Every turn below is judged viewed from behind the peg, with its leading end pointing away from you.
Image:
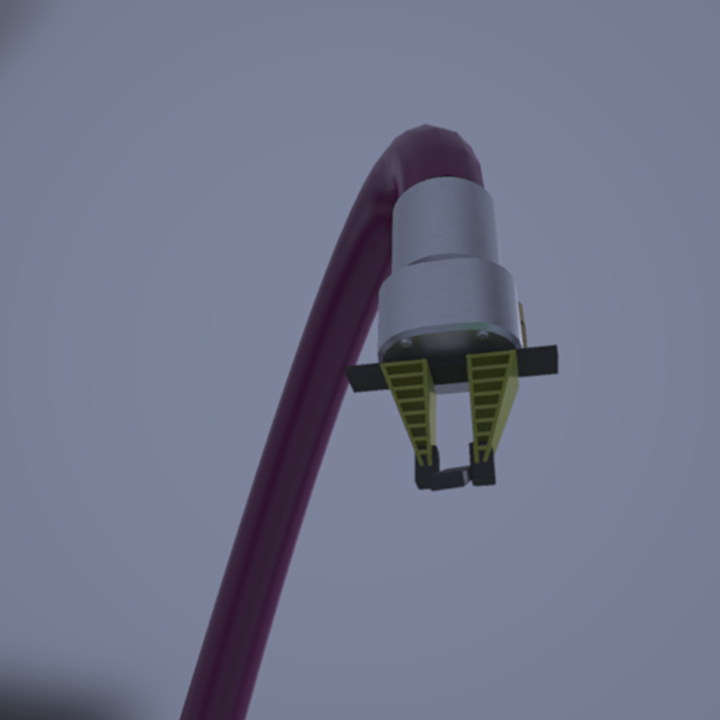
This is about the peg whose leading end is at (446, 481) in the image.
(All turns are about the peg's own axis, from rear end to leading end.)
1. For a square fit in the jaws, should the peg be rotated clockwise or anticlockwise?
anticlockwise
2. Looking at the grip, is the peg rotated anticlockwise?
no
